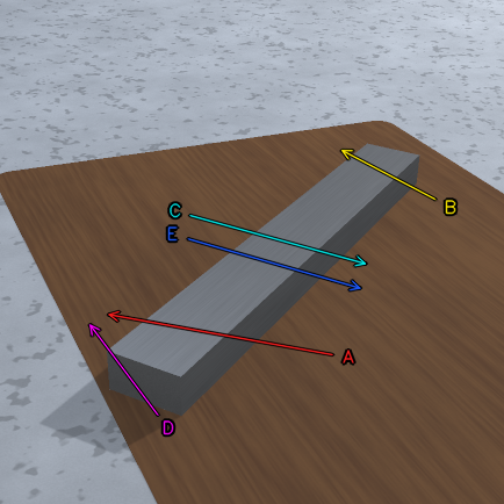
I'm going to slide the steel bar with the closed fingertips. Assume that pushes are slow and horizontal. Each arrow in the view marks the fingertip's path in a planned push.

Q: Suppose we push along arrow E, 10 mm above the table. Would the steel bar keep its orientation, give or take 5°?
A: No
